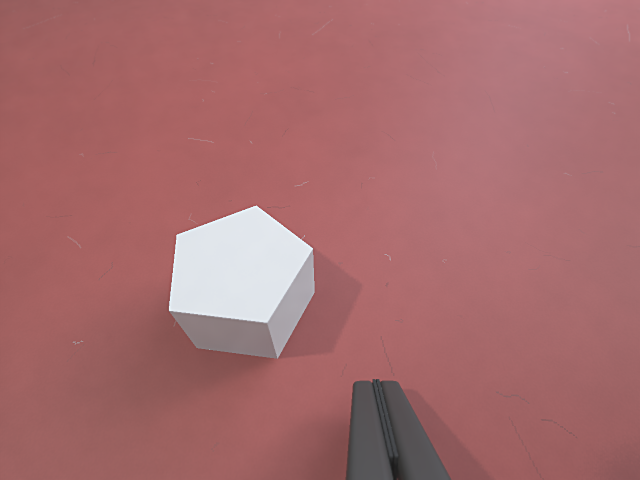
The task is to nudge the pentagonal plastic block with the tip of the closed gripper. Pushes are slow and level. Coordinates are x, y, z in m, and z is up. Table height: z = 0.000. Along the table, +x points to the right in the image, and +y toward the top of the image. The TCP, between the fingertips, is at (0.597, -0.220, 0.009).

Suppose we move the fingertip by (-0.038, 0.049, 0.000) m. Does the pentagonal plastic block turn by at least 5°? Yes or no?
Yes

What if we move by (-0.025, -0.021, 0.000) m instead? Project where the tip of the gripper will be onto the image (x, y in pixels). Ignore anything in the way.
(295, 468)

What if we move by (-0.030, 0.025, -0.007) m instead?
(287, 324)
